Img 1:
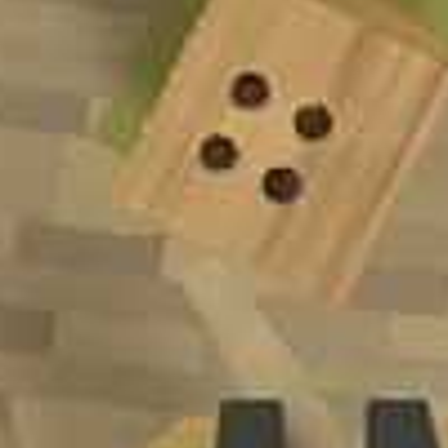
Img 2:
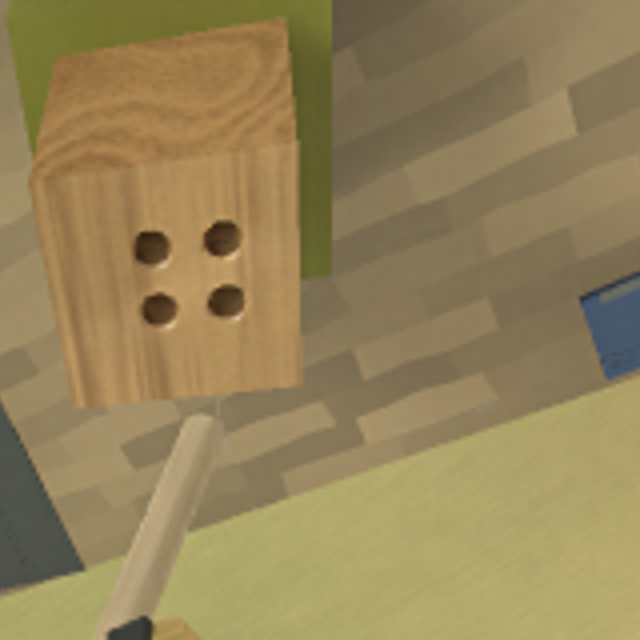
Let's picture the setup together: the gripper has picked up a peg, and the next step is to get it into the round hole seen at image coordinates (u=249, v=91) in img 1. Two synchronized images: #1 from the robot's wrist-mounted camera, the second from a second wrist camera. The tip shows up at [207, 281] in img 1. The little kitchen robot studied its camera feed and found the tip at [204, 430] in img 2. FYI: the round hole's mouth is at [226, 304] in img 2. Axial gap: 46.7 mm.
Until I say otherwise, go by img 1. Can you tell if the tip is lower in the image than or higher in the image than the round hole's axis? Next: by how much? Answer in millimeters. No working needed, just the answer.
lower, 11 mm

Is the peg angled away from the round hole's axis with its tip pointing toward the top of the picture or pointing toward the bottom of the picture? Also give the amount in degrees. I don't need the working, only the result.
up, 1°

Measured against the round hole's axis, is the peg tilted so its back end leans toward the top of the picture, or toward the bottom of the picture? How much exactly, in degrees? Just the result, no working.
down, 1°

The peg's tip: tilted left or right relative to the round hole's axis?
left

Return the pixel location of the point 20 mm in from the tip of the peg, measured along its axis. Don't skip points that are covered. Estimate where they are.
[258, 359]

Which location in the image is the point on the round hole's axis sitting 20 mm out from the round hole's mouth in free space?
[244, 126]

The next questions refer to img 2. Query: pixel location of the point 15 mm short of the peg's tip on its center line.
[167, 520]

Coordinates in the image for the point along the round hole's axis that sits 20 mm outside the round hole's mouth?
[227, 378]

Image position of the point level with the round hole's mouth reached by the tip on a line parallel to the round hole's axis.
[207, 240]

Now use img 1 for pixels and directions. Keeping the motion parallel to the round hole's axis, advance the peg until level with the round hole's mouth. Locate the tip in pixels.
[229, 163]

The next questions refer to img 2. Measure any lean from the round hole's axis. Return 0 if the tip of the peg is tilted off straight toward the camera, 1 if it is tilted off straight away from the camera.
0

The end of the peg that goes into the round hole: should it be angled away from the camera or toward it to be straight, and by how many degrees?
Away from the camera, 9°
